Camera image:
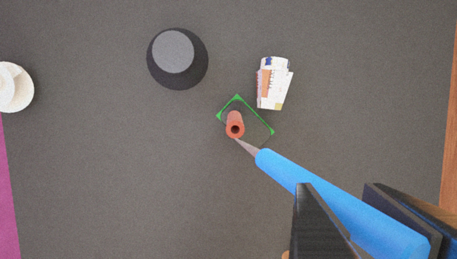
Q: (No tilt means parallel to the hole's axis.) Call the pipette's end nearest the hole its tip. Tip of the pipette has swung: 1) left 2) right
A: 1
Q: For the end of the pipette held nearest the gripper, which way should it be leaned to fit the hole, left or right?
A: left
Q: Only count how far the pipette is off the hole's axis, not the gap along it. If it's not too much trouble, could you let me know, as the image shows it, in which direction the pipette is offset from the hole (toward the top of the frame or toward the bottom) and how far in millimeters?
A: Toward the bottom of the frame, 4.4 mm
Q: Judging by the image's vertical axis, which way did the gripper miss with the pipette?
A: Down
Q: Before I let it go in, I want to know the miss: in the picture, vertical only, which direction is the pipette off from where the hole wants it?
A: Down
